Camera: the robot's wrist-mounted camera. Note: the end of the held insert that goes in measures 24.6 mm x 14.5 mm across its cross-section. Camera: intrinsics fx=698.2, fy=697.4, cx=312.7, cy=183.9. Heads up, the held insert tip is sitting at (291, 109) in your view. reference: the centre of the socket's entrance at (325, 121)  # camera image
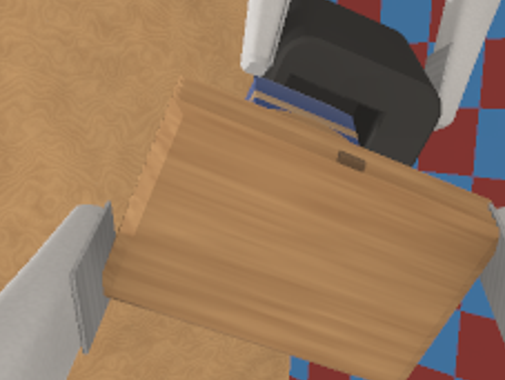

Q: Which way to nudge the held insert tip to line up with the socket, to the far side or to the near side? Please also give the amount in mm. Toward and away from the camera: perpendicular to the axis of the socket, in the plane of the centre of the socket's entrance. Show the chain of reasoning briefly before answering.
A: Leading end at (291, 109), socket at (325, 121)
Gap along the axis ≈ 1.8 mm
Pushed straight in, it lands at (290, 107)
Its miss has a component of 18.3 px to the near side
Scale that way ≈ 3.71 px/mm
Offset = 18.3 / 3.71 = 4.9 mm
Final answer: 4.9 mm to the far side
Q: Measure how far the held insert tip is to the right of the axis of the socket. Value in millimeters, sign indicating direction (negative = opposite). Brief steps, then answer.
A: Leading end at (291, 109), socket at (325, 121)
Gap along the axis ≈ 1.8 mm
Pushed straight in, it lands at (290, 107)
Its miss has a component of 32.7 px left
Scale that way ≈ 4.0 px/mm
Offset = 32.7 / 4.0 = 8.2 mm
Final answer: -8.2
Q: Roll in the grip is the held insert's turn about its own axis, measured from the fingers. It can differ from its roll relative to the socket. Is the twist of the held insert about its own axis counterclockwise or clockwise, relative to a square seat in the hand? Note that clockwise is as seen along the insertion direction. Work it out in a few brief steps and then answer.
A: Across its leading end, its midline runs from (259, 96) to (321, 122)
Square in the fingers, that would run from (256, 110) to (325, 109)
So it's rolled about 24° clockwise
Final answer: clockwise
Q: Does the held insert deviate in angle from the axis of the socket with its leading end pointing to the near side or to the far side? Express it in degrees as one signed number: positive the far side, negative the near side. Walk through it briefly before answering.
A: Leading end at (291, 109)
50 mm back along its center line: (297, 215)
If it were straight, that would be at (296, 212)
The difference has a component of 3.6 px to the far side
At about 4.7 px/mm, that's 3.6 / 4.7 = 0.8 mm
Its tail end leans asin(0.8 / 50) = 1° that way, so its leading end points to the near side
Final answer: -1
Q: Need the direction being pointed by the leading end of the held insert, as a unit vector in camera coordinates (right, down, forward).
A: [-0.05, -0.48, 0.87]
